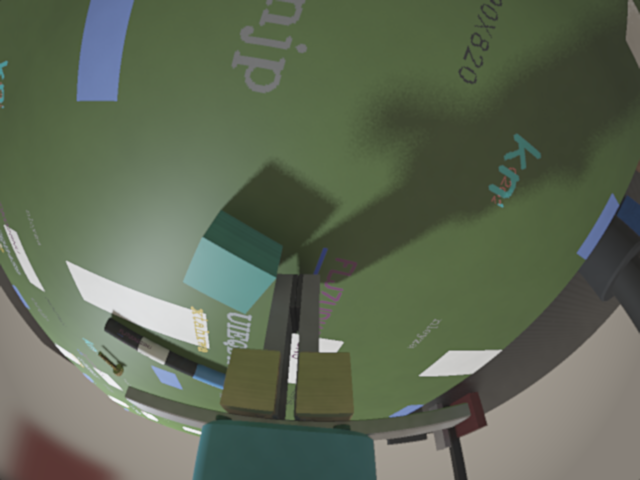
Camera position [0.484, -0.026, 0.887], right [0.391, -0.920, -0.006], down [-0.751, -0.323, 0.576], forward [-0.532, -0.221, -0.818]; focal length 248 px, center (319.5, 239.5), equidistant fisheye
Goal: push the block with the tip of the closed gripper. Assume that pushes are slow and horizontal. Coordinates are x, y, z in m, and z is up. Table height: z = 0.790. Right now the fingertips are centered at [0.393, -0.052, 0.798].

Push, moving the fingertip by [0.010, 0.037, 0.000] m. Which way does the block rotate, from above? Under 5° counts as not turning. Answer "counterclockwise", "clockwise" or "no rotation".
counterclockwise
